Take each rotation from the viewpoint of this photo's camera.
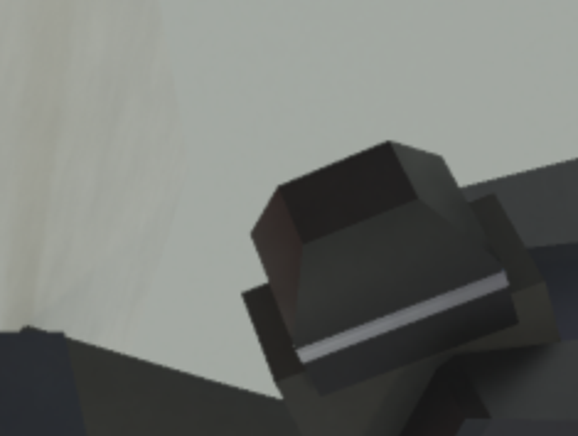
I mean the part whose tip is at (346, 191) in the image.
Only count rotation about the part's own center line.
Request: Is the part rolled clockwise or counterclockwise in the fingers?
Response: Clockwise
